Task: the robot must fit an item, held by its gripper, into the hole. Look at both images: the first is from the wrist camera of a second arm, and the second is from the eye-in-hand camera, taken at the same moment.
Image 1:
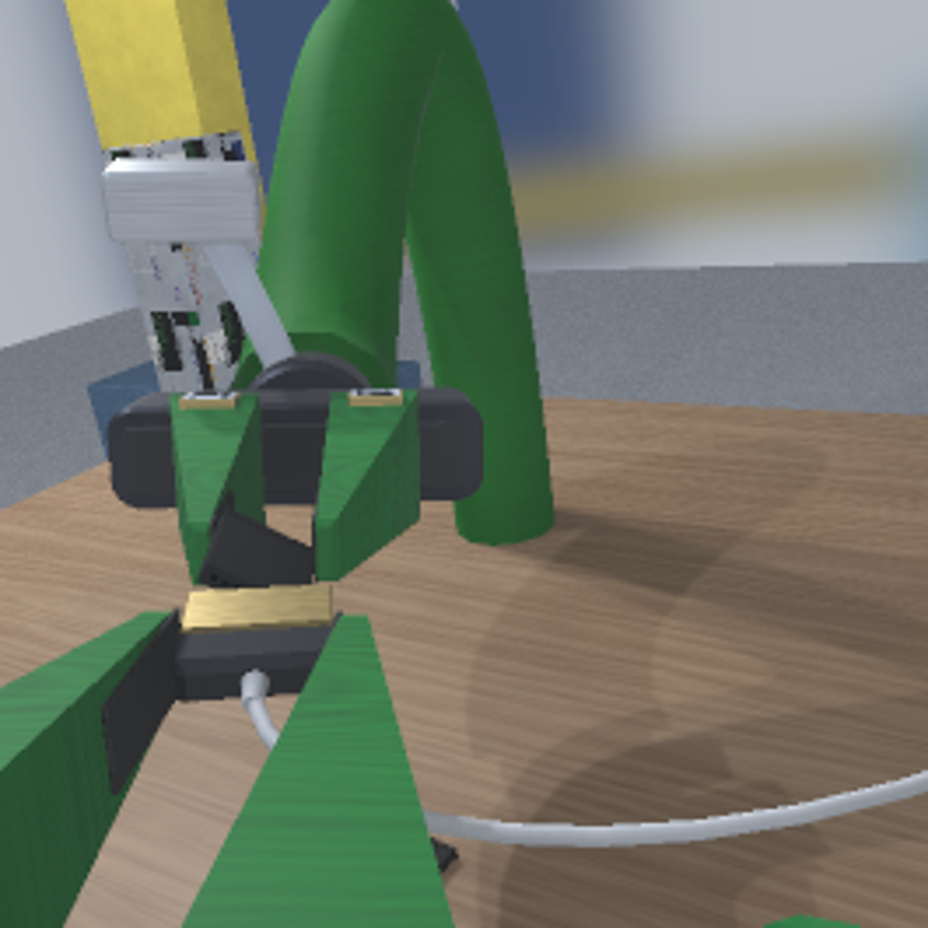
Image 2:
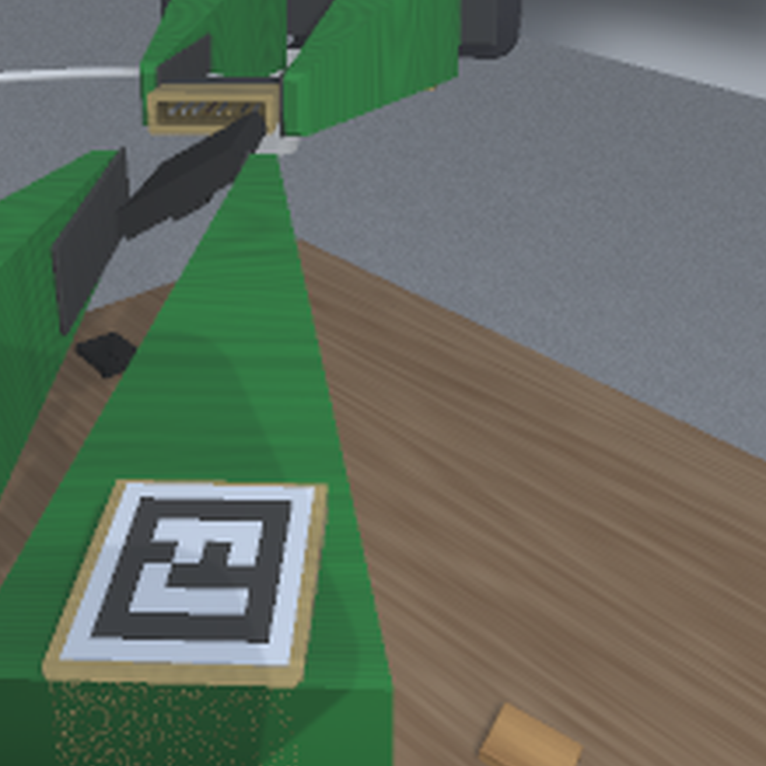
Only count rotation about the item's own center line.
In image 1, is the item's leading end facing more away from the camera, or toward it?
toward

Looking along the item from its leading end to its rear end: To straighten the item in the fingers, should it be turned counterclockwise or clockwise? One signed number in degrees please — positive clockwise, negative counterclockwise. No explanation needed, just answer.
-31
